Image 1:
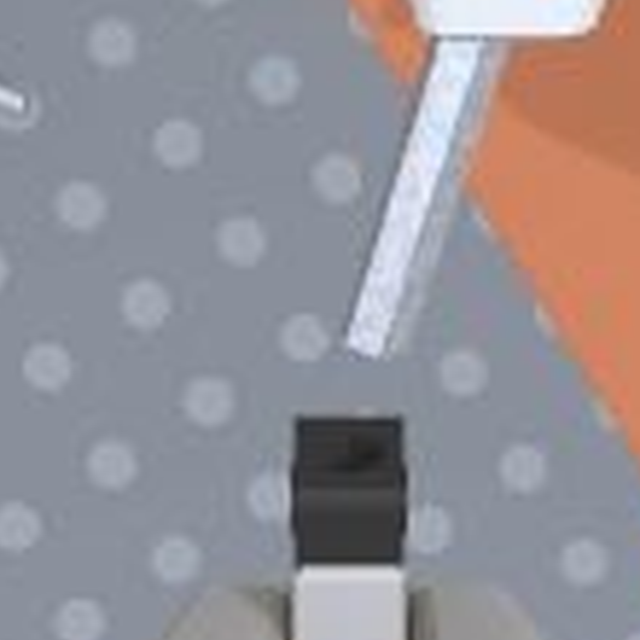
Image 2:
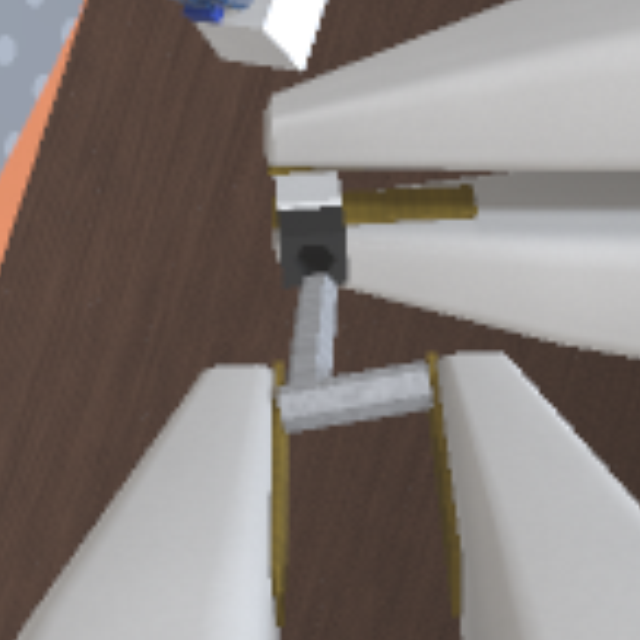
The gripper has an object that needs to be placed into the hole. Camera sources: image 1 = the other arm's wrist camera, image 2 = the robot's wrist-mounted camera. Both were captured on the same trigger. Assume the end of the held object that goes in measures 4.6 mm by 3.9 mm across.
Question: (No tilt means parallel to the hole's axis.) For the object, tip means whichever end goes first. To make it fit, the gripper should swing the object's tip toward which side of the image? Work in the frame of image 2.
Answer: Left
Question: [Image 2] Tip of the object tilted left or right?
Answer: Right
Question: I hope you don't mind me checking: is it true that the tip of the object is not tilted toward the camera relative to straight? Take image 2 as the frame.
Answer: Yes
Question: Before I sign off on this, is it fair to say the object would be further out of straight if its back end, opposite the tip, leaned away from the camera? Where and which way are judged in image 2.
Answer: No
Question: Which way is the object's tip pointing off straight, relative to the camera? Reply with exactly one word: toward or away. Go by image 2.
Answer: away
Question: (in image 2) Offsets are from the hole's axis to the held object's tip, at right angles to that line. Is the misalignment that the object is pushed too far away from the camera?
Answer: No
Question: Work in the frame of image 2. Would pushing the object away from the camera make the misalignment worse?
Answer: No
